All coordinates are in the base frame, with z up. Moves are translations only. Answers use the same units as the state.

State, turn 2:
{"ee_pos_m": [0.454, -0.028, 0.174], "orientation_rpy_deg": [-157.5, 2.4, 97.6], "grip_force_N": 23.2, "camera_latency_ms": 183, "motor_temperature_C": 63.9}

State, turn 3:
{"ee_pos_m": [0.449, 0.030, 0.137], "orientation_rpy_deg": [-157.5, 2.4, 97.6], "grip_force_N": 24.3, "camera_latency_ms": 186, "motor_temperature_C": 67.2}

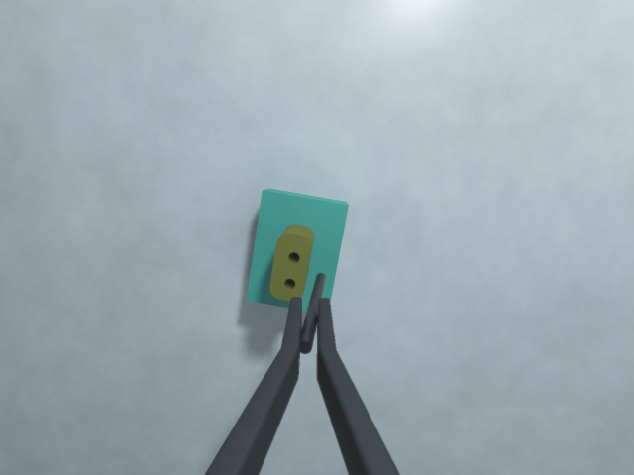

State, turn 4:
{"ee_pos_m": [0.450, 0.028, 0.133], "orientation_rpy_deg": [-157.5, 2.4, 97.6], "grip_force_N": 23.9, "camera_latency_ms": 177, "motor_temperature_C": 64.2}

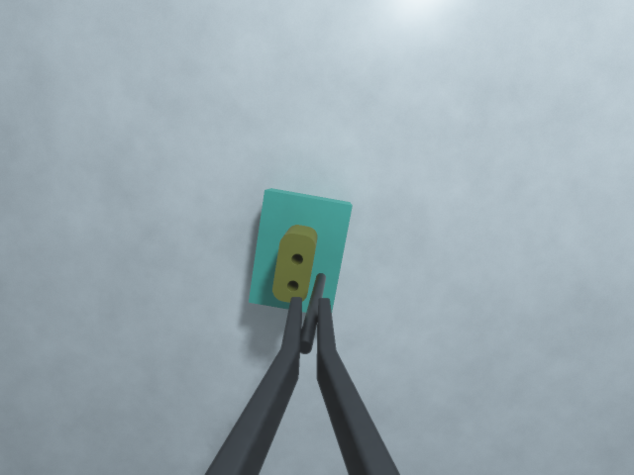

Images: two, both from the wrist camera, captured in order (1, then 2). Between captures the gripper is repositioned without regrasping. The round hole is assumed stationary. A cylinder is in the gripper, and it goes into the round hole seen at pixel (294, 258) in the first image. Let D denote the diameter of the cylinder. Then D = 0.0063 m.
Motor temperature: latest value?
64.2 C

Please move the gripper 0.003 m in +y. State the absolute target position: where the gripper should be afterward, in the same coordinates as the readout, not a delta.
[0.450, 0.031, 0.133]
